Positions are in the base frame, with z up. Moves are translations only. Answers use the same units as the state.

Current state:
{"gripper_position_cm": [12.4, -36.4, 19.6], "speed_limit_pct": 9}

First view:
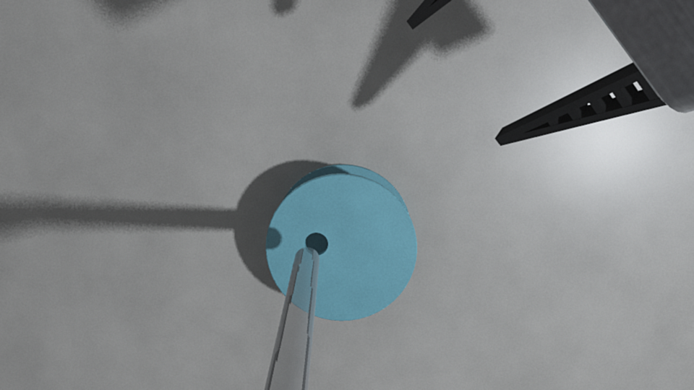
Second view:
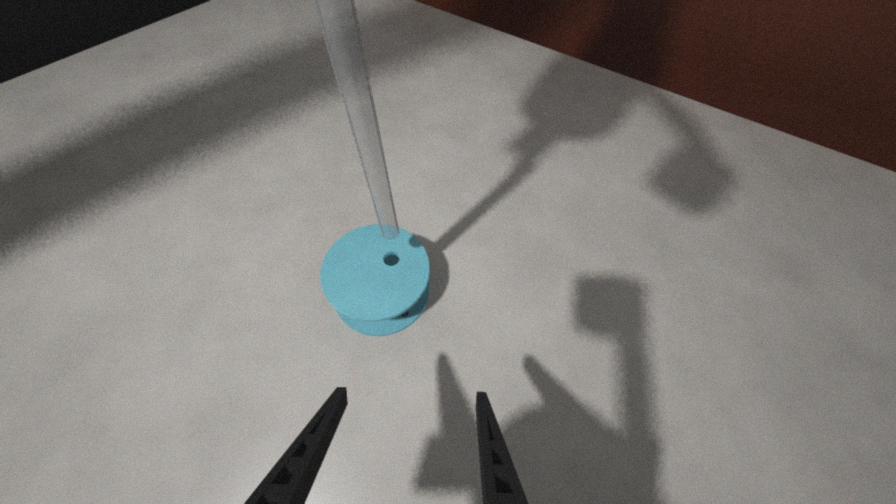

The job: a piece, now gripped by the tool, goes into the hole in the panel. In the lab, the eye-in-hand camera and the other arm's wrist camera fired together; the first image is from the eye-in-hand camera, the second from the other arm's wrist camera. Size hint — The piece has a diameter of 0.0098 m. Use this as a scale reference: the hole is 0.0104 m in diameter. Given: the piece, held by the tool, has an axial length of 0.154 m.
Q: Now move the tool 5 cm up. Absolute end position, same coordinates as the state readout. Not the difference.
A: [12.4, -36.4, 24.6]
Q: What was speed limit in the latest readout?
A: 9%
